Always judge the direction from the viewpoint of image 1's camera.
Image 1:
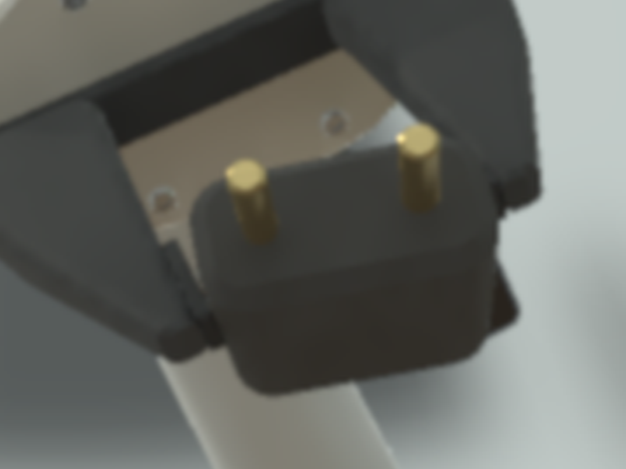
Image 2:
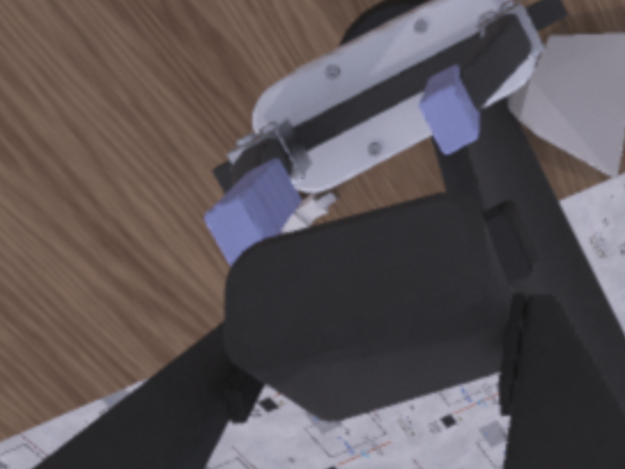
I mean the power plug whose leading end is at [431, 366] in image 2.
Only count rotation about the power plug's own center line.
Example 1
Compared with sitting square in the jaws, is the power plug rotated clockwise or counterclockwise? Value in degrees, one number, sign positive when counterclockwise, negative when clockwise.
-14

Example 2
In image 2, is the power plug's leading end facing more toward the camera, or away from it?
Away

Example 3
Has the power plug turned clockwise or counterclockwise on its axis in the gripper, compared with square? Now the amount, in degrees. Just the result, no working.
14° clockwise
